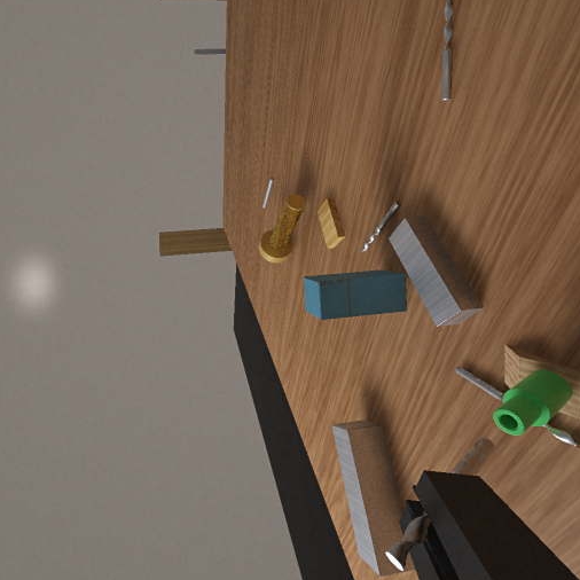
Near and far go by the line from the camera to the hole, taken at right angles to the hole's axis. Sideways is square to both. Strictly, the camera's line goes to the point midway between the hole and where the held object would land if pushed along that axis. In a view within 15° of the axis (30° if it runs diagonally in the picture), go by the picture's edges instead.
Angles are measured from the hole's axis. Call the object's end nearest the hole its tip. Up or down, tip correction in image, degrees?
Down 5°
